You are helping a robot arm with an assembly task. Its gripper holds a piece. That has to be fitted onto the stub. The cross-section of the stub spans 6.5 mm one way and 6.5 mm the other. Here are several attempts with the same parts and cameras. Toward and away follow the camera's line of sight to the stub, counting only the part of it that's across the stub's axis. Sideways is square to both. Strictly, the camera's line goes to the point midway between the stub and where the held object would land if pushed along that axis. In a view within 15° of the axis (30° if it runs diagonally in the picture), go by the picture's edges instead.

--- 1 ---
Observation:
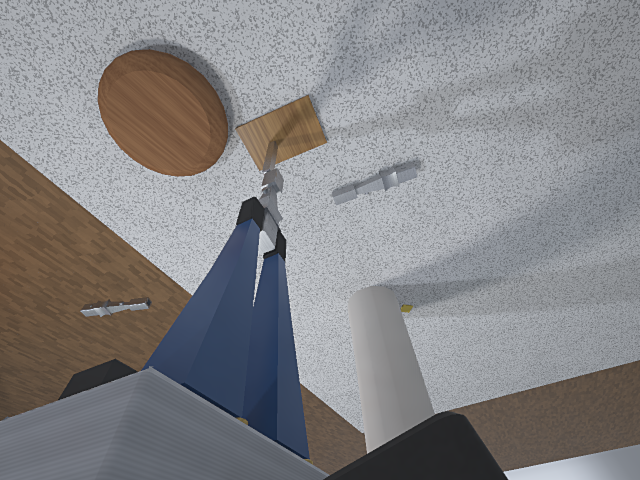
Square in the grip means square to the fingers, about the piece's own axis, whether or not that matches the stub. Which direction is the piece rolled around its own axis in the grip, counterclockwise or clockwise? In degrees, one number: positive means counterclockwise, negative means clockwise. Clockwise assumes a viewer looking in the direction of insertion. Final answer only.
-3
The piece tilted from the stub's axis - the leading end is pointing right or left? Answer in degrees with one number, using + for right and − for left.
2
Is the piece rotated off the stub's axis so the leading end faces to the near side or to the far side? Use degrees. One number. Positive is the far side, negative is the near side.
2

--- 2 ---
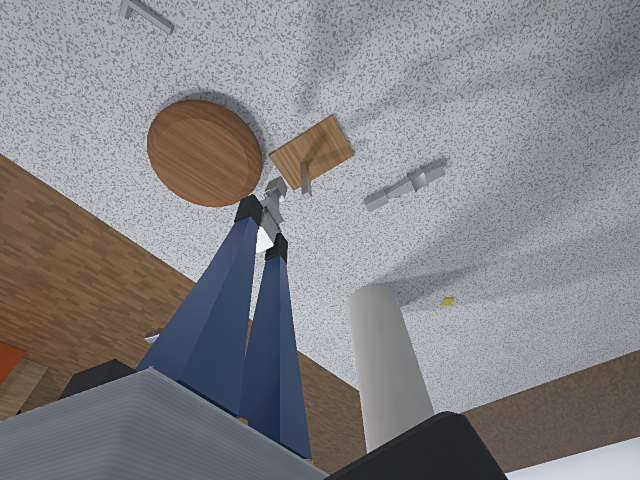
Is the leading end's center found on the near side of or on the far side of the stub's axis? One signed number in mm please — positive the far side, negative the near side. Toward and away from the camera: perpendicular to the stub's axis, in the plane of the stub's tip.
-12.3
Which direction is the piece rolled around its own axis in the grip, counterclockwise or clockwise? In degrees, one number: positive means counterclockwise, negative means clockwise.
0
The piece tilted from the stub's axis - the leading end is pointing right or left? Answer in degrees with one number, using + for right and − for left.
5
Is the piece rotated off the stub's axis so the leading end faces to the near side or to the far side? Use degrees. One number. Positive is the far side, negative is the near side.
7

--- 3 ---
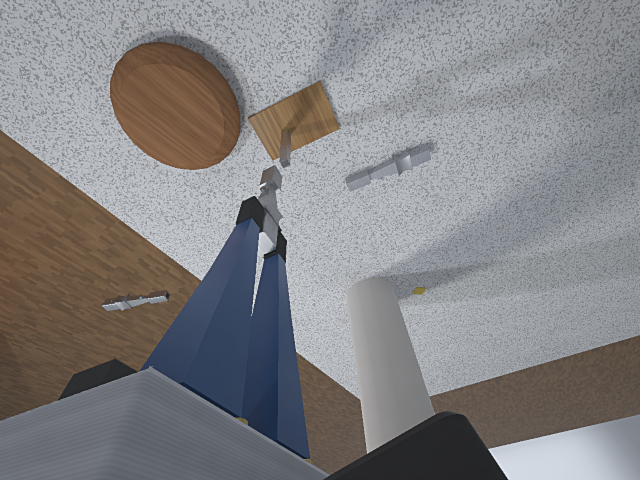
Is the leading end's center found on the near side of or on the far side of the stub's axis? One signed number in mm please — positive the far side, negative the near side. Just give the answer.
5.9
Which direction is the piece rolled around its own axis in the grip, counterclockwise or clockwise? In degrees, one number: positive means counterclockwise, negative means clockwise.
0
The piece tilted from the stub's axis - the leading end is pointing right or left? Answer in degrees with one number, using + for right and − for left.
1
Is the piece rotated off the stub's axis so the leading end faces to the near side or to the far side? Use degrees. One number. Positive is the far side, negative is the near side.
2

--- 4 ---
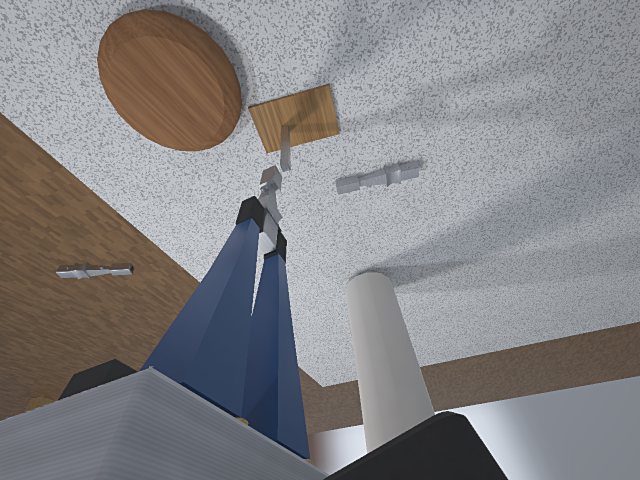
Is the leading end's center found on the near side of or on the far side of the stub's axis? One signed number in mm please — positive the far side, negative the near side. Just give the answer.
3.7
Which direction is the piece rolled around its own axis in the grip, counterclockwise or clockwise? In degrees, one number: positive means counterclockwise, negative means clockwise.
-2
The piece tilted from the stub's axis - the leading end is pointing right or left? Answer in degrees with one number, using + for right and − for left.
3
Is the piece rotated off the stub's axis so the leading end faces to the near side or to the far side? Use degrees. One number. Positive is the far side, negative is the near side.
9

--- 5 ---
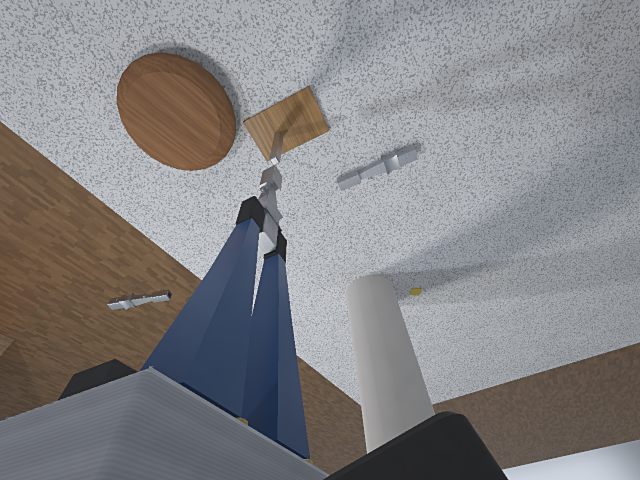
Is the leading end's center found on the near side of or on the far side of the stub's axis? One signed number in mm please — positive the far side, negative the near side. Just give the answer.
0.0
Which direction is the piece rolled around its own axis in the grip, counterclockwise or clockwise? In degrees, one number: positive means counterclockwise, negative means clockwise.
0
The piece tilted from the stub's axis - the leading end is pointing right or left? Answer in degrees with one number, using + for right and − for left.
0
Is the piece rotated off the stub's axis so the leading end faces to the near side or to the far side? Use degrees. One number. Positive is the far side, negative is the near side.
0

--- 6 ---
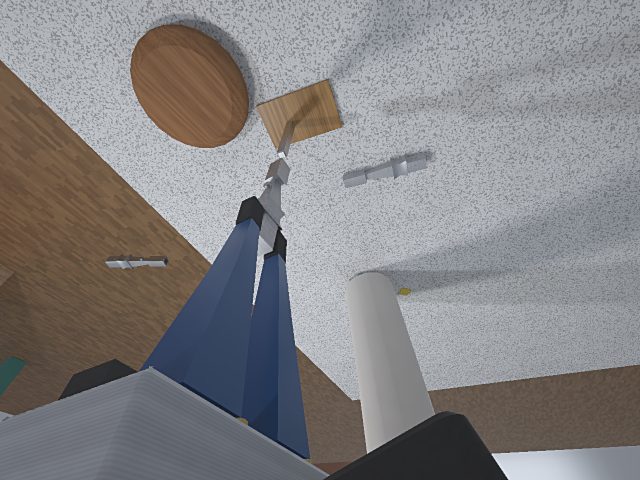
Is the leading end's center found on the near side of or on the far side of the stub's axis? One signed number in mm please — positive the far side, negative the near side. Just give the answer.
-4.7
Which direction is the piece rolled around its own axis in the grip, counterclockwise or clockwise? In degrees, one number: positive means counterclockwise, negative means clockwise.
5
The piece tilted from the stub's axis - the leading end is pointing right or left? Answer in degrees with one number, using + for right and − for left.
0
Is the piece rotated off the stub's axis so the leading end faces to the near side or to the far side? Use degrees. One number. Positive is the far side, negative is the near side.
0

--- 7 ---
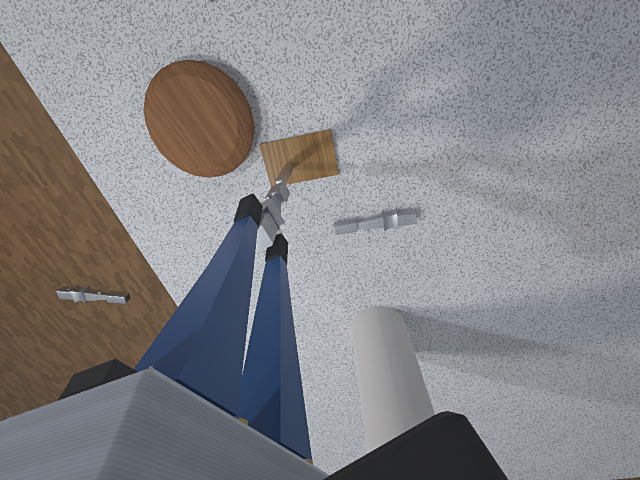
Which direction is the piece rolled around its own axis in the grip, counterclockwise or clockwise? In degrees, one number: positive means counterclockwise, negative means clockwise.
0
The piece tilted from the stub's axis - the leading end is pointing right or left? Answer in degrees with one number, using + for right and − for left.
-1
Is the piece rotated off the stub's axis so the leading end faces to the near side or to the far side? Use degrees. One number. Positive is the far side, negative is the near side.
1

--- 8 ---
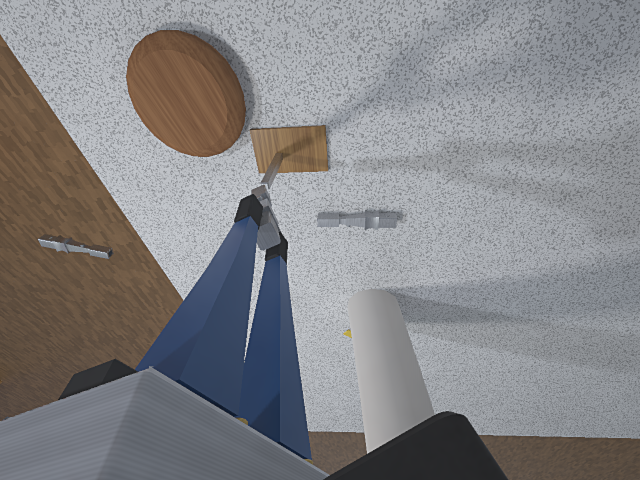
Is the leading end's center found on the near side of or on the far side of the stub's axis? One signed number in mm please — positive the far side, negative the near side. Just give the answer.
-1.2
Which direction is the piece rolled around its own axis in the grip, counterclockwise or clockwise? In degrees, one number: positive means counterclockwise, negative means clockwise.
-8
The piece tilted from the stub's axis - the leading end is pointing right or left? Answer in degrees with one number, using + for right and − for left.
-8
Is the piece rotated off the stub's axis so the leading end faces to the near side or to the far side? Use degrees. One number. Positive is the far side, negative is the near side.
20
